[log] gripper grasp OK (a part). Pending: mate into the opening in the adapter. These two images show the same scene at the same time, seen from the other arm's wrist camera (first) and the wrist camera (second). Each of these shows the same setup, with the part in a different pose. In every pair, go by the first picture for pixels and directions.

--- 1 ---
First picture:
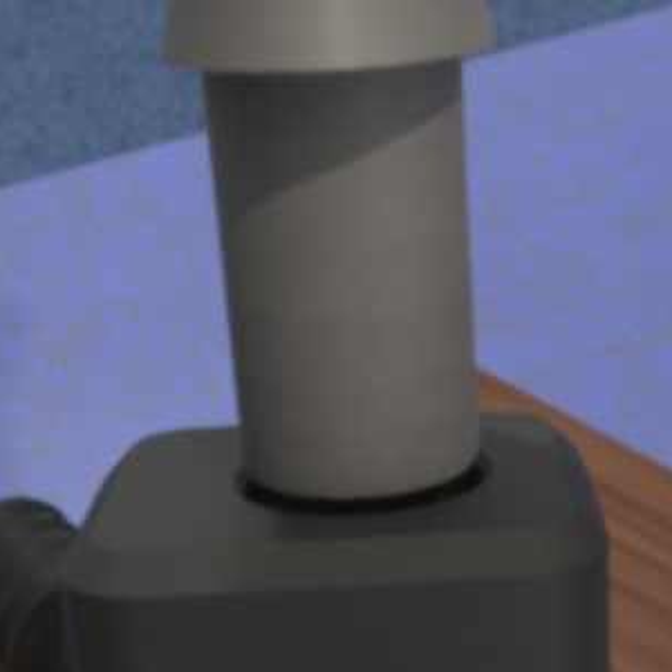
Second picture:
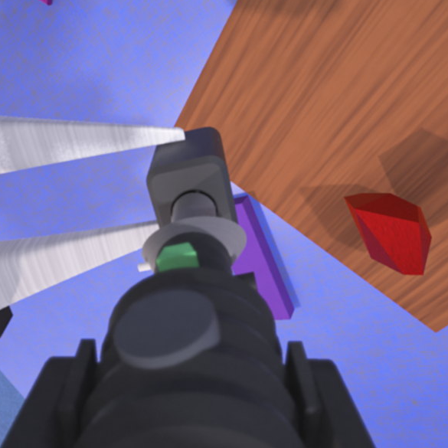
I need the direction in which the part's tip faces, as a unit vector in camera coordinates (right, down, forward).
[0.04, 0.91, 0.41]

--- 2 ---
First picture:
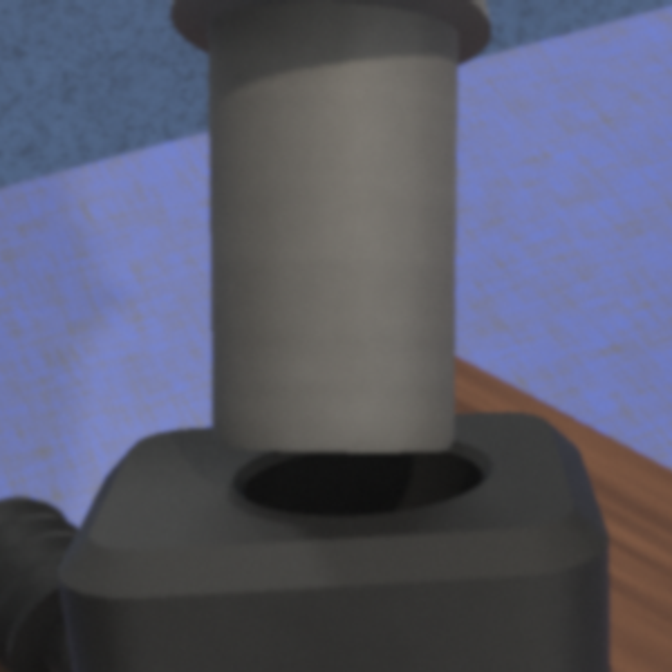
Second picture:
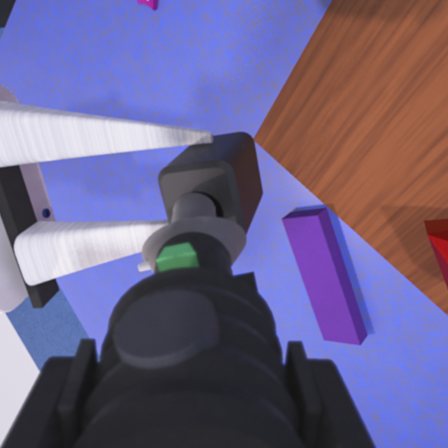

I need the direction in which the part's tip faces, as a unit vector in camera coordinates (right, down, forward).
[-0.01, 0.99, 0.15]
